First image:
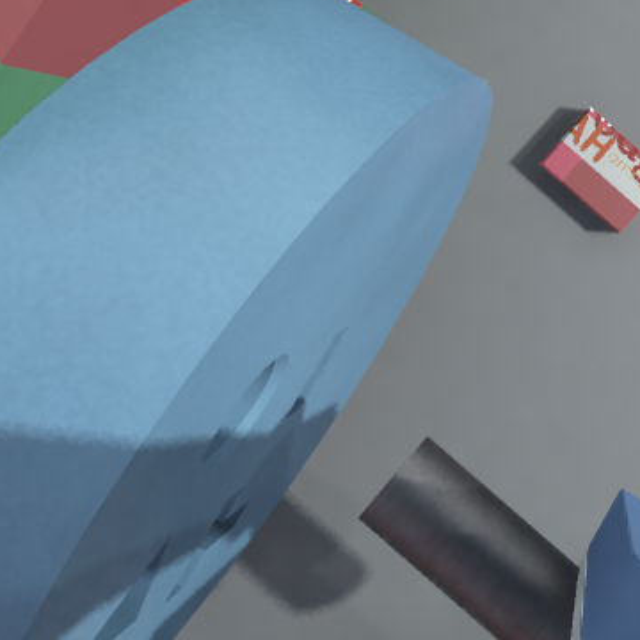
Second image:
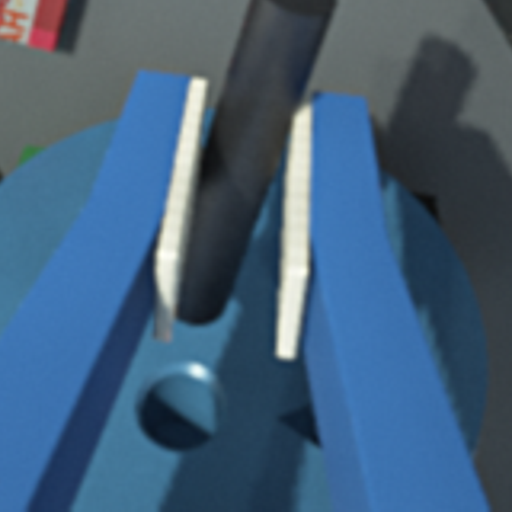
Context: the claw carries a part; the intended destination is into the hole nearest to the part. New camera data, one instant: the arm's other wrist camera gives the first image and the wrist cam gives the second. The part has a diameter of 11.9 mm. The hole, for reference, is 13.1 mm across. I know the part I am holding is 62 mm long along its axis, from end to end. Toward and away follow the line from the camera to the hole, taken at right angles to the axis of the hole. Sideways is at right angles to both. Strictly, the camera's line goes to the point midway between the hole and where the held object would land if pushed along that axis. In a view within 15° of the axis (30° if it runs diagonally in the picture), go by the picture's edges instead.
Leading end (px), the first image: [393, 476]
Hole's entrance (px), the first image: [246, 413]
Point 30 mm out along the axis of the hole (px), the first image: [468, 542]
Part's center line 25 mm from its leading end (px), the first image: [547, 610]
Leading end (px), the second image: [193, 292]
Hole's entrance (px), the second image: [181, 405]
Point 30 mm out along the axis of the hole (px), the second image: [193, 270]
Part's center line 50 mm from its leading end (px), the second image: [275, 54]
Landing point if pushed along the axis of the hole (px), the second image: [186, 371]
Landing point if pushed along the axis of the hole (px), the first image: [265, 401]
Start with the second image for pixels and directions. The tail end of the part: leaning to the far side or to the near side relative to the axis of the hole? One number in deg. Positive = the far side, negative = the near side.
-1.0
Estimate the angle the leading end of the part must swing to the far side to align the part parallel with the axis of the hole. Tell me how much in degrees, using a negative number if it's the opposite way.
-1.0
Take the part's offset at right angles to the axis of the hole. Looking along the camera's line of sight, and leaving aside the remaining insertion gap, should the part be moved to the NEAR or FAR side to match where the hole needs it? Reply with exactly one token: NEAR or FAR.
NEAR
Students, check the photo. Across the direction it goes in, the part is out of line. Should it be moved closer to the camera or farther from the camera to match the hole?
Closer
